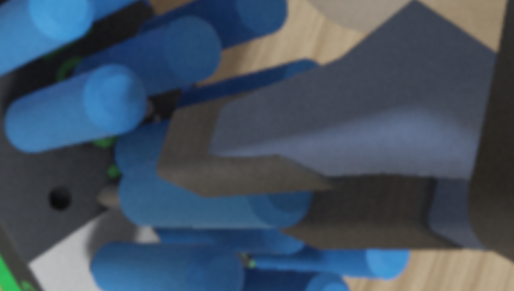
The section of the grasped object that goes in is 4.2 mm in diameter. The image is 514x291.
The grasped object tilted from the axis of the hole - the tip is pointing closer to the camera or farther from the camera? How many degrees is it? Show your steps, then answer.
If it were straight, the grasped object would be seen about 24° from end-on
It's seen about 23° from end-on
Its rear end leans 24 - 23 = 1° closer to the camera, so its tip points farther from the camera
Answer: Farther, 1°
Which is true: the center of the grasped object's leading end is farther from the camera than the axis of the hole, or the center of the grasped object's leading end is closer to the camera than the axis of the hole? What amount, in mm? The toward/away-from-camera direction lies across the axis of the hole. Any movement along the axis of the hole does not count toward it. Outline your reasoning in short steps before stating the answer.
Tip at (97, 197), hole at (60, 198)
Gap along the axis ≈ 18.9 mm
Pushed straight in, it lands at (62, 200)
Its miss has a component of 2.2 px farther from the camera
Scale that way ≈ 4.33 px/mm
Offset = 2.2 / 4.33 = 0.5 mm
Answer: Farther, 0.5 mm
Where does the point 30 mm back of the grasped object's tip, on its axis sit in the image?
(167, 193)
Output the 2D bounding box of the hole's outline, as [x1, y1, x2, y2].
[48, 185, 71, 211]
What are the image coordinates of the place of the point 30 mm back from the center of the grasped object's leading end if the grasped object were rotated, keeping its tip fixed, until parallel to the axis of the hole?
(168, 192)
